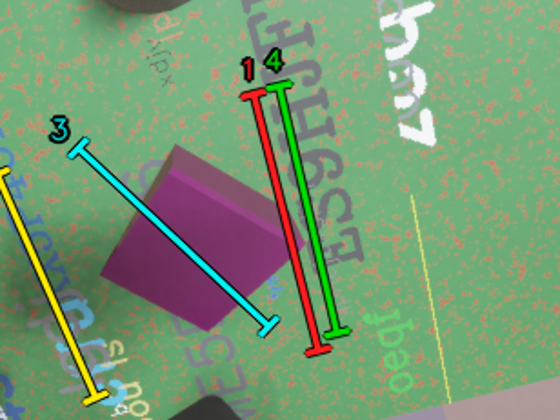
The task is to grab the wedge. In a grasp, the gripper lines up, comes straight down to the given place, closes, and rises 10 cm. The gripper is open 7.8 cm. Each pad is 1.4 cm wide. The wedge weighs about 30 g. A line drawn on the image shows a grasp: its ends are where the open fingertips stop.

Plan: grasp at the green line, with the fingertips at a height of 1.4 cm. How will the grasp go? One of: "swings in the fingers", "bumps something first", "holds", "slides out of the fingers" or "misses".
slides out of the fingers
